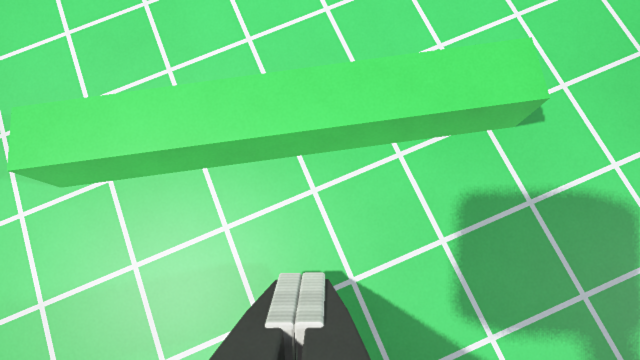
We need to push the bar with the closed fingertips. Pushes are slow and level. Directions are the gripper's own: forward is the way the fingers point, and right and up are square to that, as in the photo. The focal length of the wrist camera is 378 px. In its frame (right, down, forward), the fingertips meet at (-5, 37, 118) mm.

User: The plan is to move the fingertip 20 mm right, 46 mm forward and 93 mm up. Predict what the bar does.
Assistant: It slides, and turns counterclockwise by about 35° (seen from above).

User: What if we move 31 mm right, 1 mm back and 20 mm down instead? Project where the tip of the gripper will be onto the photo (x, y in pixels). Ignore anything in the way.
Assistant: (402, 356)

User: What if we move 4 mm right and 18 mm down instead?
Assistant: (316, 350)
